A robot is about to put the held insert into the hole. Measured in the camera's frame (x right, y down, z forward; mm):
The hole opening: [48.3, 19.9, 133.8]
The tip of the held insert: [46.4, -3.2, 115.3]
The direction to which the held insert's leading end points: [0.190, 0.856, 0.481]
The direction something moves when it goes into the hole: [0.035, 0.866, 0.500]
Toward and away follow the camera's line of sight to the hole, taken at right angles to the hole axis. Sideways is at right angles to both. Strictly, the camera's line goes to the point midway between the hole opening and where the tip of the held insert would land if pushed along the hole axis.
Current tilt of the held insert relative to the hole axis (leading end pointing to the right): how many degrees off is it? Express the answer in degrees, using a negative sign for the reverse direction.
8
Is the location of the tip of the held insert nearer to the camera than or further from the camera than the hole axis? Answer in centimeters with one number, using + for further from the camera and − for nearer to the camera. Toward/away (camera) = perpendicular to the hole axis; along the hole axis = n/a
-0.5
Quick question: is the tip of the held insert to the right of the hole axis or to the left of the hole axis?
Right
